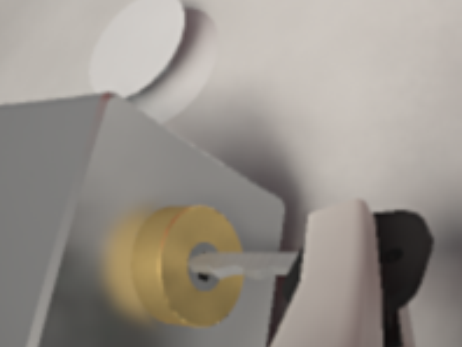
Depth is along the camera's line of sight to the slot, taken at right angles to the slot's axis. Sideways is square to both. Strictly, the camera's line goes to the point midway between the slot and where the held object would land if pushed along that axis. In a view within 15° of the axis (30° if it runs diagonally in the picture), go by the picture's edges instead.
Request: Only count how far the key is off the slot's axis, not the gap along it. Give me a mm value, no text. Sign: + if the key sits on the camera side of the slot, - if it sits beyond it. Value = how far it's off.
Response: 4.6
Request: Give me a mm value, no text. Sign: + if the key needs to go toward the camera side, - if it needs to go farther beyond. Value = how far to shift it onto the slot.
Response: -4.6
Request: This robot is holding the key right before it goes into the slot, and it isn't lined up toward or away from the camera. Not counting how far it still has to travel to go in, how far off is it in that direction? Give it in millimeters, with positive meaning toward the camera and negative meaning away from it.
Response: +4.6 mm
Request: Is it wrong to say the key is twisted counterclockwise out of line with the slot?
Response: Yes
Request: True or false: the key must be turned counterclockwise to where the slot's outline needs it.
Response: True
